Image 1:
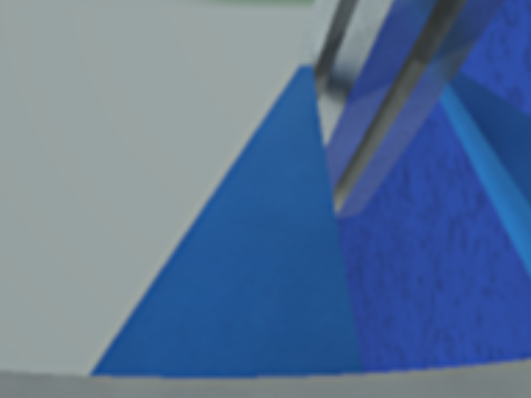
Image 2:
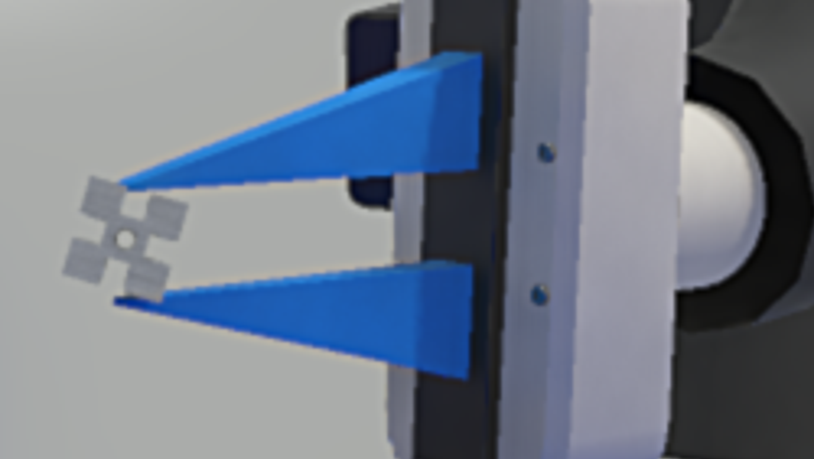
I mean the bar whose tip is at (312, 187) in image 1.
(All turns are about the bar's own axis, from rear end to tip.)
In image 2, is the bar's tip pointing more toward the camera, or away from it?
Toward
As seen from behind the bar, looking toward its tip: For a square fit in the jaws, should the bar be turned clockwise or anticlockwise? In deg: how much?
Clockwise, 14 deg
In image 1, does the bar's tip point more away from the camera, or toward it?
Away
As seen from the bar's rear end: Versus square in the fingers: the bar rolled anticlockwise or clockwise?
Anticlockwise
